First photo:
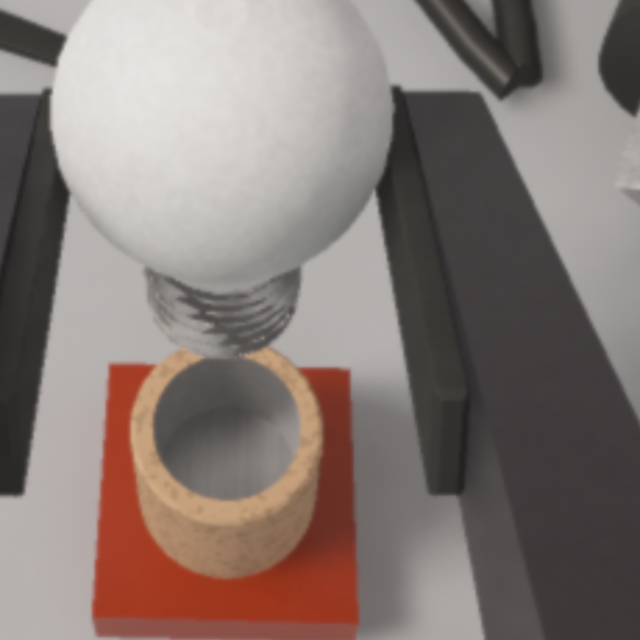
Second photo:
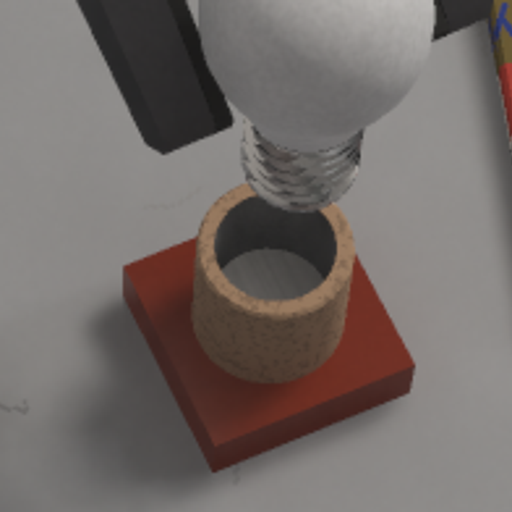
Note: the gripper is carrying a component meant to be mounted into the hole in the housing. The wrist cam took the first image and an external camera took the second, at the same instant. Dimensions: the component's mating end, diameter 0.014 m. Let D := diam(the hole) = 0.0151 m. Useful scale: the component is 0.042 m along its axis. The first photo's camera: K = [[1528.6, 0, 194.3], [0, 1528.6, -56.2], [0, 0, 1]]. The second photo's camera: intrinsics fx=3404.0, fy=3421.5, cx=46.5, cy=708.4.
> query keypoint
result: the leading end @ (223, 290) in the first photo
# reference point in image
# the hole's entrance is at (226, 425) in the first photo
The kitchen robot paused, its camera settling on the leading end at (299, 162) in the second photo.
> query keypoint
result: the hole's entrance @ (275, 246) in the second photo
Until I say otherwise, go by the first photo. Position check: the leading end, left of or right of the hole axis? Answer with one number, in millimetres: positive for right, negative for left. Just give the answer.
-0.2

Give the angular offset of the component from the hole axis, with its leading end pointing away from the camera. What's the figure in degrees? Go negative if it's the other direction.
0

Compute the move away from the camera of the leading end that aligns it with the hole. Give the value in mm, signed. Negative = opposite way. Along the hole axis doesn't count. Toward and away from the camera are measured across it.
-3.0

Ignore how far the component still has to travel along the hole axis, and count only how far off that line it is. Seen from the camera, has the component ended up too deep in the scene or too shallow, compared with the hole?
Too deep
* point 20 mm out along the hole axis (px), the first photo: (226, 342)
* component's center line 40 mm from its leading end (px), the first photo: (220, 31)
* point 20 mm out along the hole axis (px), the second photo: (284, 161)
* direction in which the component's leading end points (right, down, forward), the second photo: [0.01, 0.37, 0.93]
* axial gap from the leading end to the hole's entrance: 24.4 mm
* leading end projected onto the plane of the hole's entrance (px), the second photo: (288, 265)
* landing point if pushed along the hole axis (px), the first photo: (224, 396)
